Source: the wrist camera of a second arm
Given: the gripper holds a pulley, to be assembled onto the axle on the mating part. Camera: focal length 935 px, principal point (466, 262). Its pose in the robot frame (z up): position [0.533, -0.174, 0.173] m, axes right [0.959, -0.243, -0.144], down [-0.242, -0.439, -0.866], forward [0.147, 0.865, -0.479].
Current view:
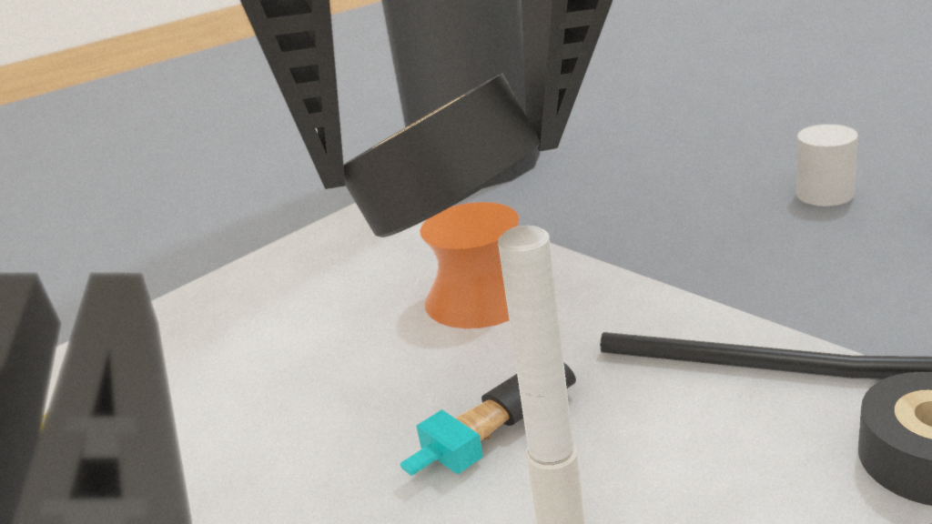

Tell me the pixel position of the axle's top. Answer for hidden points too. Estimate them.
(522, 235)
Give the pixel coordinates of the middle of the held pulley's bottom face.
(458, 191)
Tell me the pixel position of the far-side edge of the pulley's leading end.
(468, 175)
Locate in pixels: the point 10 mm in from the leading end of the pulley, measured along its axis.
(431, 143)
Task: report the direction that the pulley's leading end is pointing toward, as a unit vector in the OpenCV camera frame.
[0.49, 0.85, 0.17]
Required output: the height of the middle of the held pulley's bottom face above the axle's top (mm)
9 mm
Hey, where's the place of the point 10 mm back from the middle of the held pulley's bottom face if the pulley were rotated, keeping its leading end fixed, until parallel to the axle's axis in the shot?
(450, 140)
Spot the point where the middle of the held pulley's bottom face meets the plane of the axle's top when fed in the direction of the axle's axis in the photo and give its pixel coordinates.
(466, 236)
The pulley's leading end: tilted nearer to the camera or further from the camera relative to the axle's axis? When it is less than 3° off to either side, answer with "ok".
Nearer
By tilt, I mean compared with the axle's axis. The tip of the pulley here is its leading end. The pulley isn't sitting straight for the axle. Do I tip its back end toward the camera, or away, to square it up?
Toward
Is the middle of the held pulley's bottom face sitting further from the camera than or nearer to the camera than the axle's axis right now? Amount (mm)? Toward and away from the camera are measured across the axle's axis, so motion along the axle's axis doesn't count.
Further, 3 mm
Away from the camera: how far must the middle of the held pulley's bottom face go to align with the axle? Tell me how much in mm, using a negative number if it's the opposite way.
-3
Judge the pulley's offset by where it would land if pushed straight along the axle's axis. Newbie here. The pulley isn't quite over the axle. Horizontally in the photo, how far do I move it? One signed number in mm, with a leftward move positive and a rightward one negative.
-11 mm
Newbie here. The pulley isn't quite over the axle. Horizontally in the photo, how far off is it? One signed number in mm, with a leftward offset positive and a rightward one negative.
+11 mm
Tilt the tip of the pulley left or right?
Left
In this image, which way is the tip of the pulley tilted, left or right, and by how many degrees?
Right, 21 degrees
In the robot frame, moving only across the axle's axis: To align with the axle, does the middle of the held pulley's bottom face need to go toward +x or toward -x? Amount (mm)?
+x, 10 mm
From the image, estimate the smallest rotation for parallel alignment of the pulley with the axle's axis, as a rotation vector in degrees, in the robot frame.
[21, 17, 0]
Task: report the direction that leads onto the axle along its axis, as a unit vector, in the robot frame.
[0.00, 0.00, -1.00]
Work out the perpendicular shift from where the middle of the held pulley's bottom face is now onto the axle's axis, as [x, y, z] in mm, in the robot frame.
[9.7, -5.2, 0.0]
